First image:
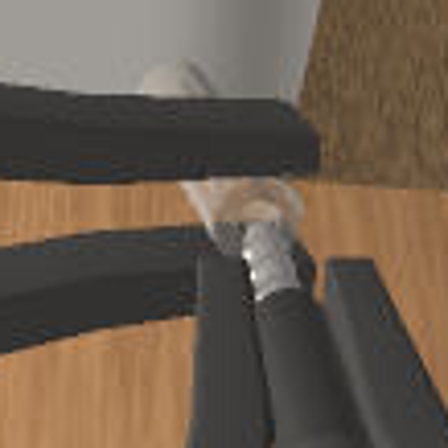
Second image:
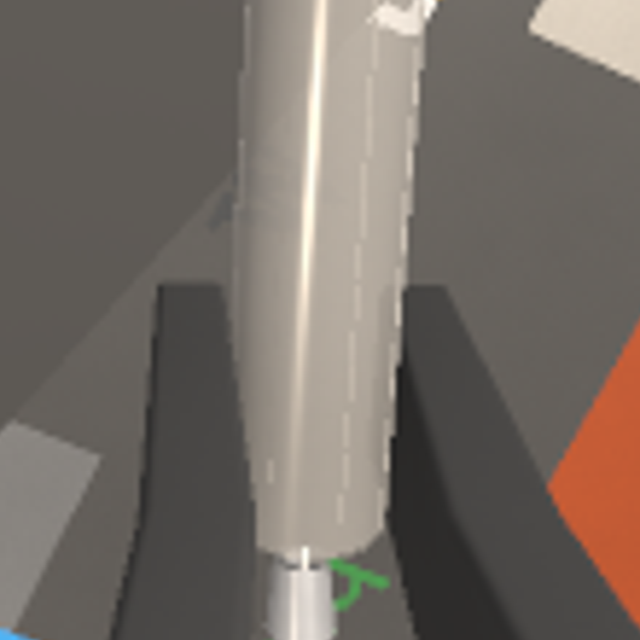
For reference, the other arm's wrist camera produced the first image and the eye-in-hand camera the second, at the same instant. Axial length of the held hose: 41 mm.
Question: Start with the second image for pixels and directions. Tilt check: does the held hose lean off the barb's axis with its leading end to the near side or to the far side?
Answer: Far side
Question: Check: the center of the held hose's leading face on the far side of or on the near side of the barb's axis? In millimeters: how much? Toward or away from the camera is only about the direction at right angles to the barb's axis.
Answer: 0.0 mm
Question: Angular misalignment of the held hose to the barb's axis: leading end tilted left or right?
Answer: Left
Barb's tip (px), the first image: [262, 235]
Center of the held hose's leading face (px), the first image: [258, 222]
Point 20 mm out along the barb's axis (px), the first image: [243, 169]
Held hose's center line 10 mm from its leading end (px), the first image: [234, 186]
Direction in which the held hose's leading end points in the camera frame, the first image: [0.15, 0.26, -0.96]
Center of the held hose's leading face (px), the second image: [303, 513]
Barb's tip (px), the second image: [300, 557]
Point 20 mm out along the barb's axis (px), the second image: [300, 245]
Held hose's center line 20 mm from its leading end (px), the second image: [321, 219]
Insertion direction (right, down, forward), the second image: [0.03, 0.97, 0.22]
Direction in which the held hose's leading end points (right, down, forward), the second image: [0.00, 0.93, 0.37]
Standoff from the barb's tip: 3.0 mm
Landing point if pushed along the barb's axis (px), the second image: [303, 557]
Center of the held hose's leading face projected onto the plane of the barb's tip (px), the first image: [262, 233]
